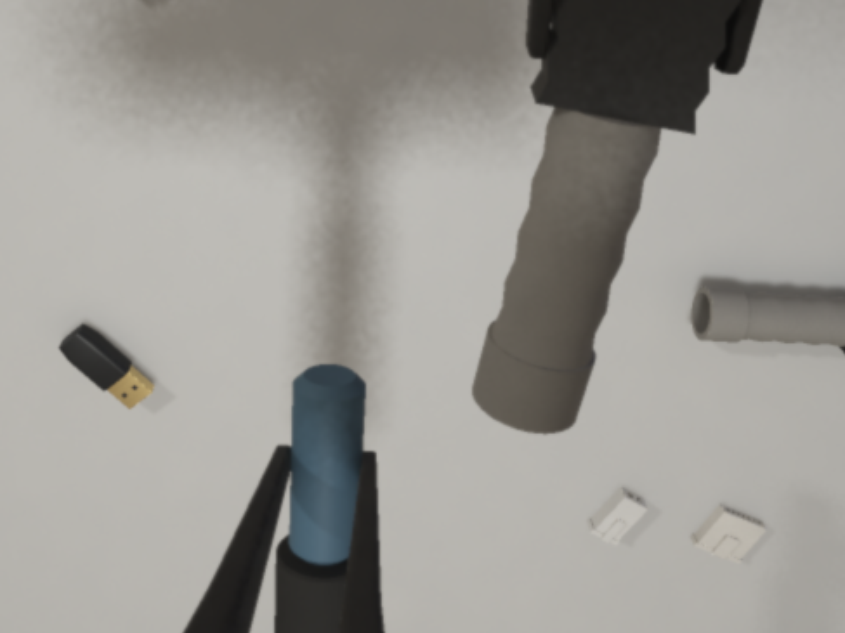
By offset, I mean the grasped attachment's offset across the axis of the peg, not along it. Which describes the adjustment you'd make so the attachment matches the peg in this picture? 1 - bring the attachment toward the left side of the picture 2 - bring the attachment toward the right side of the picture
1
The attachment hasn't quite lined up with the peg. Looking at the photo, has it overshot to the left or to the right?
It has overshot to the right.
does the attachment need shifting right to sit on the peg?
no
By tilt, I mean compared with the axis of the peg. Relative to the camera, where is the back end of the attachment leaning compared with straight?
Toward the camera
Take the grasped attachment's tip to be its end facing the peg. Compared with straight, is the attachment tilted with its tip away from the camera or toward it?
It's tilted with its tip away from the camera.
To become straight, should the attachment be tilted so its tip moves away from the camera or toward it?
It should be tilted so its tip moves toward the camera.
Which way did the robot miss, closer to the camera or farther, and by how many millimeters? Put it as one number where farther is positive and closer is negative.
-9.0 mm
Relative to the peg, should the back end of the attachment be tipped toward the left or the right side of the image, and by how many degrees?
Toward the left side, 8 degrees
